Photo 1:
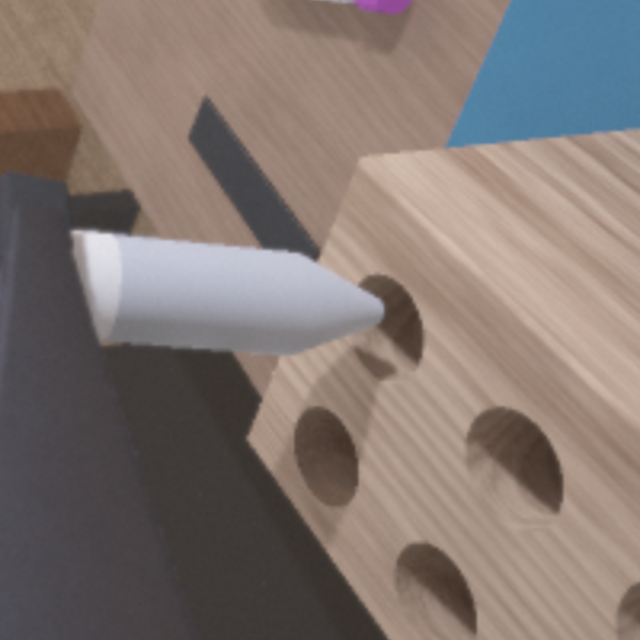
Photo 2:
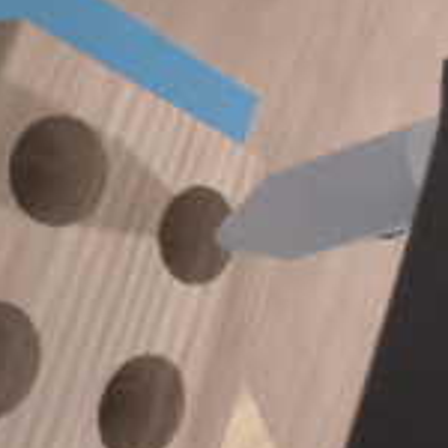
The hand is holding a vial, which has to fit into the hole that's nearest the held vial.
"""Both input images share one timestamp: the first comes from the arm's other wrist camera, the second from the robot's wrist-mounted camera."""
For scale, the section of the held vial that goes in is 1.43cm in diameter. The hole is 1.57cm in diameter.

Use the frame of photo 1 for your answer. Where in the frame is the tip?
(377, 311)
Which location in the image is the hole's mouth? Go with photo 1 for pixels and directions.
(384, 328)
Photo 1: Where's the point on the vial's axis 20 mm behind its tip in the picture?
(244, 299)
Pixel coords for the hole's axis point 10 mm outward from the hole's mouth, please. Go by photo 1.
(327, 338)
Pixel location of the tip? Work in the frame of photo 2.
(222, 237)
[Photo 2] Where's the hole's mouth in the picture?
(198, 235)
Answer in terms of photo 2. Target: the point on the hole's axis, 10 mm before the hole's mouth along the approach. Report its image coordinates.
(243, 235)
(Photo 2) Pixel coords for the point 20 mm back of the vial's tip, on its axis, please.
(324, 203)
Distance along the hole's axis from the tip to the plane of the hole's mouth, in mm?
2.0 mm
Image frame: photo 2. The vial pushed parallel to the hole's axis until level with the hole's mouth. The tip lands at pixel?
(213, 237)
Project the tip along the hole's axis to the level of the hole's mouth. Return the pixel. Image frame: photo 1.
(388, 309)
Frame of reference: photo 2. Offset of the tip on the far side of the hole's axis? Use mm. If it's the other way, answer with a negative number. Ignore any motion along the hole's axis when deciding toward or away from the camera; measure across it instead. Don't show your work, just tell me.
3.1
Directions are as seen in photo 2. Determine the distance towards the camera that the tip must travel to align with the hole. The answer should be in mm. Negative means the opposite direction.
3.1
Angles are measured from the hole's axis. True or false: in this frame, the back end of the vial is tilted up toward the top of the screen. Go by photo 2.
True
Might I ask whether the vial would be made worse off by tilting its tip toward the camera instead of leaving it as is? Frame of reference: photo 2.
Yes
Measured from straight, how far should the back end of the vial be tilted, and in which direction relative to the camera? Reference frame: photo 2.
7°, toward the camera
